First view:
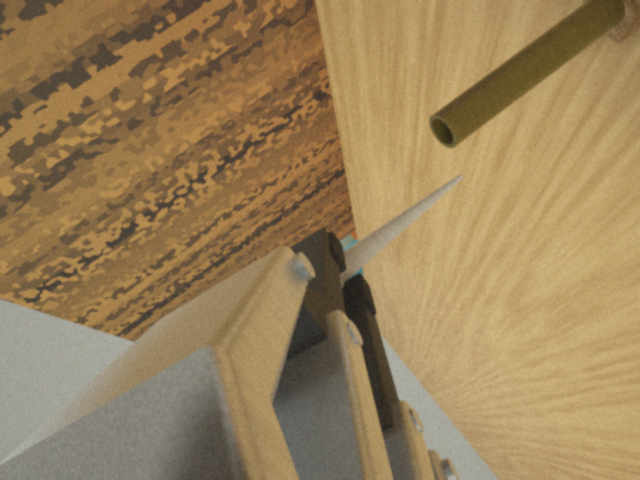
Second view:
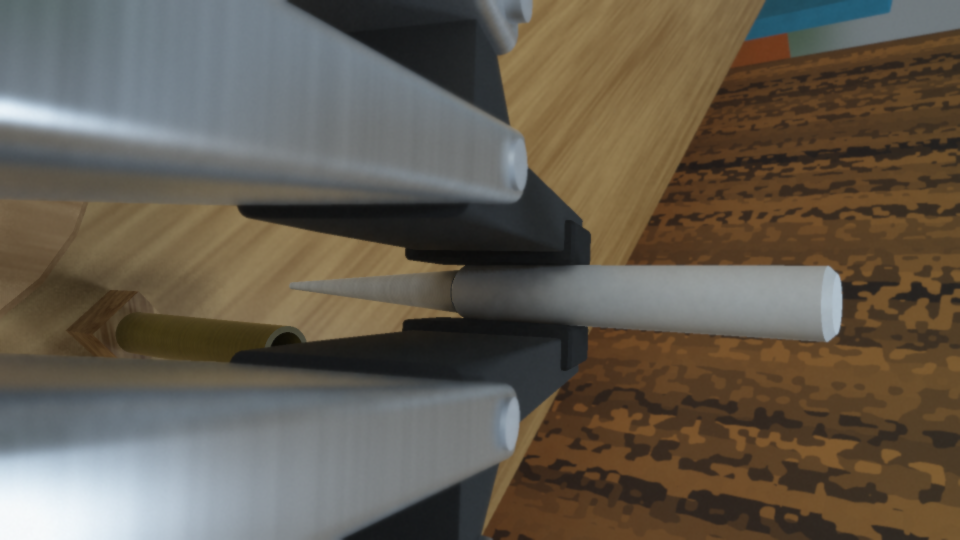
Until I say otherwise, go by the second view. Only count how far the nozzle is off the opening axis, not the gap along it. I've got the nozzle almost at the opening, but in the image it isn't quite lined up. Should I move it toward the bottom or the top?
bottom
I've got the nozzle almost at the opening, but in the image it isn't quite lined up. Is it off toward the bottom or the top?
top
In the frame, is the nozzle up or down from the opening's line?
It's up from the line in the frame.
